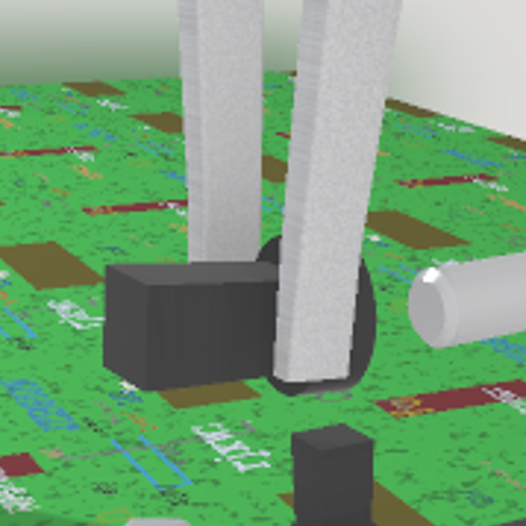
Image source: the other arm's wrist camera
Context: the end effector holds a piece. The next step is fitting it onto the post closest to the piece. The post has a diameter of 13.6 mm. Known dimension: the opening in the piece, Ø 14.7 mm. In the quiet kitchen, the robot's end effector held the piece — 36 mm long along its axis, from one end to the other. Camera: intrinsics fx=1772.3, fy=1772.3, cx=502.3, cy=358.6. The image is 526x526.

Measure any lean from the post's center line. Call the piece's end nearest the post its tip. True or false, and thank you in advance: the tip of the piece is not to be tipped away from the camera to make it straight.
False
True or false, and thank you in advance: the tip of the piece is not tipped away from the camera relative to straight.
True
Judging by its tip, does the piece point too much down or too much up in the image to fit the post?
down
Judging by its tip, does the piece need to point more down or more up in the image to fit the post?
up
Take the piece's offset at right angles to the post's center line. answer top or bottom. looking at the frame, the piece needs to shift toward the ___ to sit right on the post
bottom
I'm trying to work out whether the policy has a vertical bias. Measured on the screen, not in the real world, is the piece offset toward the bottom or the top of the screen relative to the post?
Top
